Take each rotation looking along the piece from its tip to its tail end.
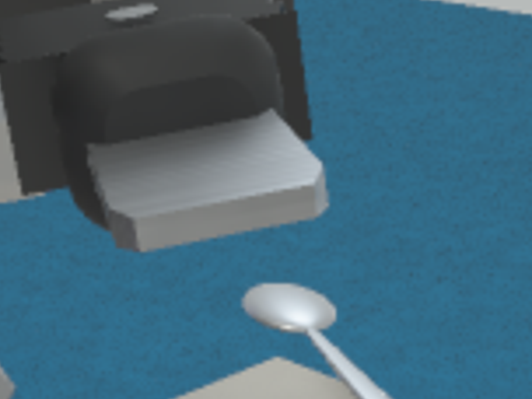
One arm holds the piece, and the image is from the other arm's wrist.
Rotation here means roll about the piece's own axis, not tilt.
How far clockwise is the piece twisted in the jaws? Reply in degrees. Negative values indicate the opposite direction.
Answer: -8
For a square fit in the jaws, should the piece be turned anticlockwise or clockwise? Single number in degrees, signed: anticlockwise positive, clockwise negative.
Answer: -8
